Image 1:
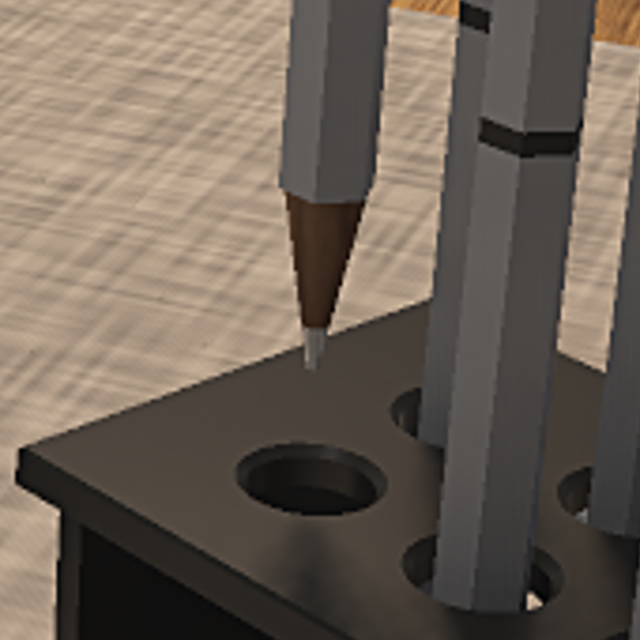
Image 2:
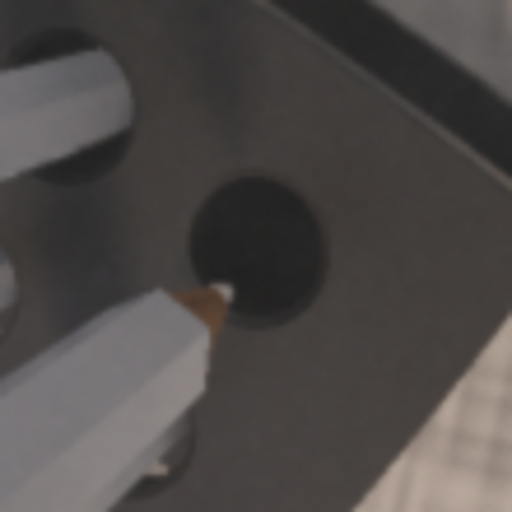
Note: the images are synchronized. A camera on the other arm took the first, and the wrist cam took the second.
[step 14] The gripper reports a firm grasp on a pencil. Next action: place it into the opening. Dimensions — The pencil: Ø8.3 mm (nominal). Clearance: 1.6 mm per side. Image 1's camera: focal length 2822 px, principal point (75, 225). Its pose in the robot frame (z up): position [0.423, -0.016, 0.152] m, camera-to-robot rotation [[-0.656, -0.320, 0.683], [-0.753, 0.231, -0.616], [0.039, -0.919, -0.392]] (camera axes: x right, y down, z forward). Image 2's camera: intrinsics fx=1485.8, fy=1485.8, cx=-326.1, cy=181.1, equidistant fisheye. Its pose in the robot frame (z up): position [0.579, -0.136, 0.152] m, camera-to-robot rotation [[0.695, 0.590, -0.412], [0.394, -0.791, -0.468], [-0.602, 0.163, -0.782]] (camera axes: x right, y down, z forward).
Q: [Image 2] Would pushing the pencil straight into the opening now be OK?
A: Yes. It's lined up and straight, so push it straight in.

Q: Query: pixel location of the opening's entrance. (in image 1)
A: (311, 478)

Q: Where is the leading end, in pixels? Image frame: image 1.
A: (311, 368)

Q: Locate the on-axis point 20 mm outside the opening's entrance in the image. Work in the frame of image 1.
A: (328, 265)

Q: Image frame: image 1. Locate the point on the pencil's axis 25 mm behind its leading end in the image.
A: (334, 91)

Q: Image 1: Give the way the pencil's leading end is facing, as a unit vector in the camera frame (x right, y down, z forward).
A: [-0.04, 0.92, 0.39]

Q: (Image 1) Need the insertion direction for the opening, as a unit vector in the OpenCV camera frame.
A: [-0.04, 0.92, 0.39]

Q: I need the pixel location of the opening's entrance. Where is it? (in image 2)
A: (251, 249)

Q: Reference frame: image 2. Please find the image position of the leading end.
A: (227, 291)

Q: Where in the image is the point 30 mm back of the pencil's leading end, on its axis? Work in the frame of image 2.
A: (76, 413)

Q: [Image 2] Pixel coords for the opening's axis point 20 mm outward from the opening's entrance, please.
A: (174, 310)

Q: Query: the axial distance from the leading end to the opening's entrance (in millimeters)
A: 9.9 mm

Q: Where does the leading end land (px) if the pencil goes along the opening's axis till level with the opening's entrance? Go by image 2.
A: (261, 262)

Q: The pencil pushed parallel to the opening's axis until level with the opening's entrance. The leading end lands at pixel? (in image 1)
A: (303, 471)
